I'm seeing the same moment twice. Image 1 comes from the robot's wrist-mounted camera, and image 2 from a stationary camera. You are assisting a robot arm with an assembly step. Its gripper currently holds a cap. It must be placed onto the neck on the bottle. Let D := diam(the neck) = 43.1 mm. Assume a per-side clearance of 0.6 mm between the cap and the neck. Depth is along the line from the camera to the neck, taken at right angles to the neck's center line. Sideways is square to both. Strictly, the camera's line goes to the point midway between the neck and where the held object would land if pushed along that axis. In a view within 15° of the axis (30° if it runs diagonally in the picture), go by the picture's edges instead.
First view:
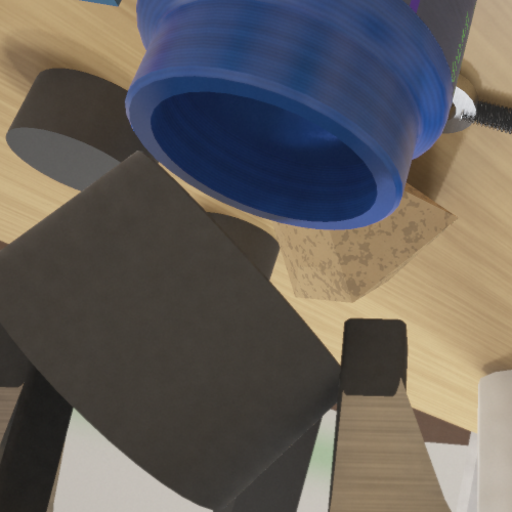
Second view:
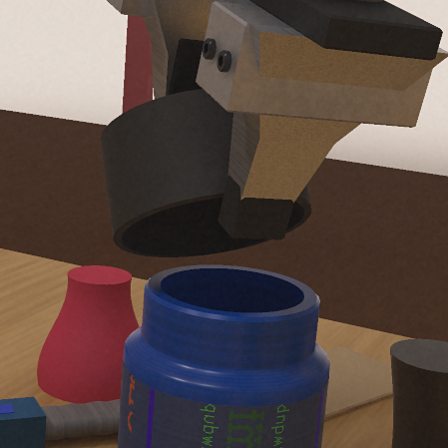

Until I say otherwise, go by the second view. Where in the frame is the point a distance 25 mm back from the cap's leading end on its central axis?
[197, 131]
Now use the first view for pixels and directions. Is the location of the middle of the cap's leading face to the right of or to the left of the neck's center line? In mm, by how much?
Right, 2.9 mm
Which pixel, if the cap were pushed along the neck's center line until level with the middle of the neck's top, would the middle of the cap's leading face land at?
[279, 188]
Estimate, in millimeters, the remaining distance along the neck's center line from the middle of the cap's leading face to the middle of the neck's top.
15.8 mm
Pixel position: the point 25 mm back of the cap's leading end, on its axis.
[116, 385]
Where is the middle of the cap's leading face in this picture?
[250, 275]
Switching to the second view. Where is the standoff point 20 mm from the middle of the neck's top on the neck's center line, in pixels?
[239, 209]
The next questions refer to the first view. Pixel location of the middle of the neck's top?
[267, 166]
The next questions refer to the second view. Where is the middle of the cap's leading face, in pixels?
[212, 227]
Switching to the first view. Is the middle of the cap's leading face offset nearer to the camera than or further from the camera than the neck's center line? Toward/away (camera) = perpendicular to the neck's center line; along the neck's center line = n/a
Further
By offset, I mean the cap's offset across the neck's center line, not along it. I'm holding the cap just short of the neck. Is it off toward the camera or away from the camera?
It's off away from the camera.
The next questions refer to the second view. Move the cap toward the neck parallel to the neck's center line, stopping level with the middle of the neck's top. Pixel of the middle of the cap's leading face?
[207, 290]
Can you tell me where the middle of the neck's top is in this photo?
[232, 289]
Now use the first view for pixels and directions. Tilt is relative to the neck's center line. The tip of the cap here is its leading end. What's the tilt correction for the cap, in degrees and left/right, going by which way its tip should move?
31° left
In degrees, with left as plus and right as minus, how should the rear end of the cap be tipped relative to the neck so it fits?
-31°
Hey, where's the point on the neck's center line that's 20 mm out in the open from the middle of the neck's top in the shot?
[226, 283]
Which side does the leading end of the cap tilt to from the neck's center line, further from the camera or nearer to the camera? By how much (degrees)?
Nearer, 14°
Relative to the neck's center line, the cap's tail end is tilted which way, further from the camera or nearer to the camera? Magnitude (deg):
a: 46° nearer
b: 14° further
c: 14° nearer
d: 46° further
b
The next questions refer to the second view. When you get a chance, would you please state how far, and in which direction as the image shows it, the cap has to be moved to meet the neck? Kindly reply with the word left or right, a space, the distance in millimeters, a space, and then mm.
right 5.9 mm
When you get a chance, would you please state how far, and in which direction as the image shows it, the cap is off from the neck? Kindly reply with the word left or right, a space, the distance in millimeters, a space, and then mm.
left 5.9 mm
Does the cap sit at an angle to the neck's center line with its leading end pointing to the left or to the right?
Right
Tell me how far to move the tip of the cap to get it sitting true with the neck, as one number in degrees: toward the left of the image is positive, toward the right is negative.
14°
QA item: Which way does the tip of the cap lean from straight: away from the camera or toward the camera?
The tip leans 31° toward the camera.
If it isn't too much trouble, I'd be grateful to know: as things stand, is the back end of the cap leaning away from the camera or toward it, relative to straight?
Away
